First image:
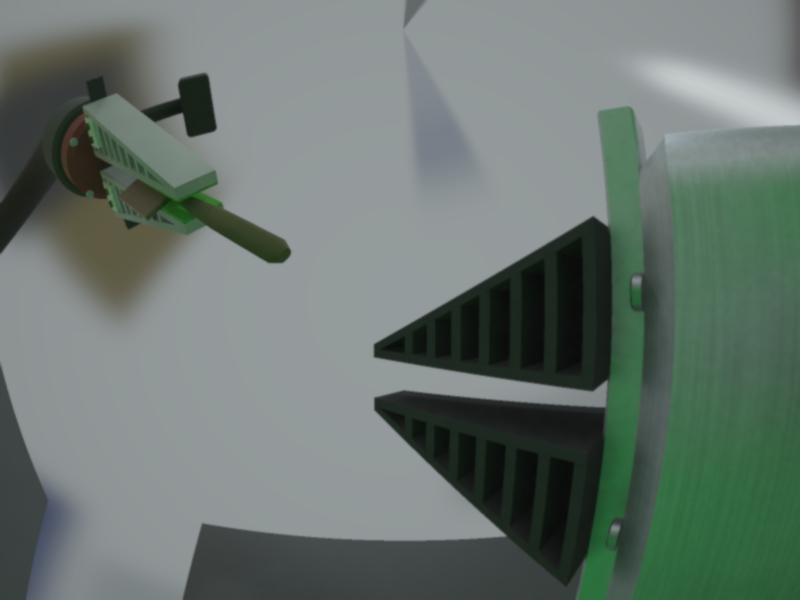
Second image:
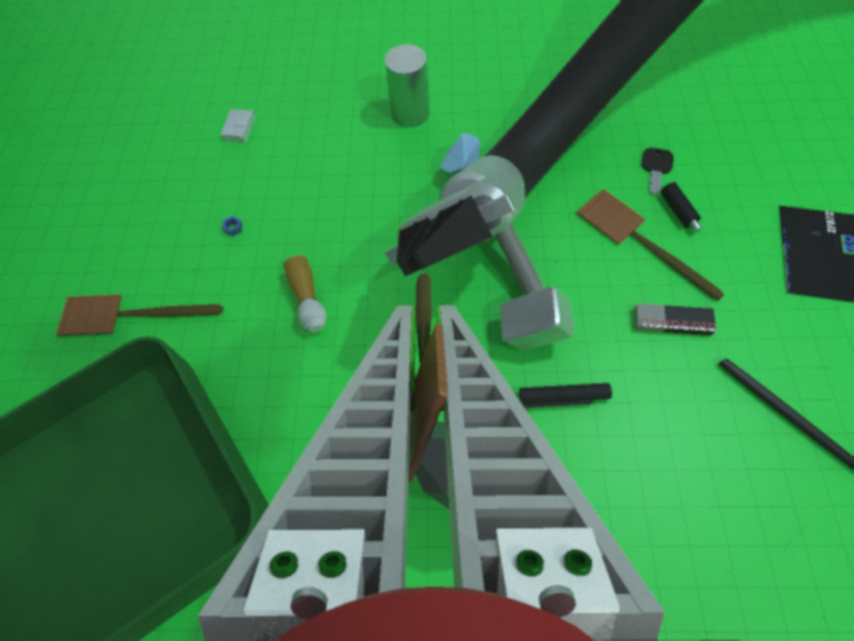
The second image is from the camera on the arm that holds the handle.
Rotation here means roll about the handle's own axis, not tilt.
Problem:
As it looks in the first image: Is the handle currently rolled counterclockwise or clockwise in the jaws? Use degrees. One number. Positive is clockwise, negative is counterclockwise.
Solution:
-18
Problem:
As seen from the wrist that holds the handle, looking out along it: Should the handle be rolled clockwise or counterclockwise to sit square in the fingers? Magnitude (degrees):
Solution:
counterclockwise, 18°
